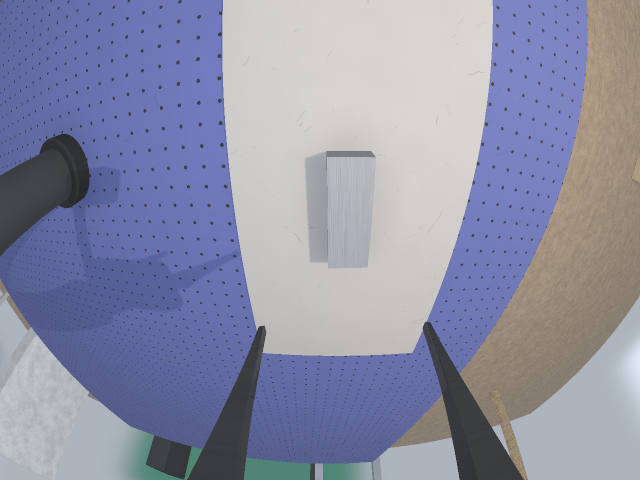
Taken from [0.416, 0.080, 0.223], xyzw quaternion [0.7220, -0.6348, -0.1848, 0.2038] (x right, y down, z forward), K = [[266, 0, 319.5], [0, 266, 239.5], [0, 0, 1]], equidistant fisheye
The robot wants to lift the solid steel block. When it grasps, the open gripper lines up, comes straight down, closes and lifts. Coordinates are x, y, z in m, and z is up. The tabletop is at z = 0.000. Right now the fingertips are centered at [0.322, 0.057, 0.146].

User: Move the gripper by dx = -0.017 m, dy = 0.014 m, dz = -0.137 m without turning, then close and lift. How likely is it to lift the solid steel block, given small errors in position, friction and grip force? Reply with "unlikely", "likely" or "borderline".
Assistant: unlikely
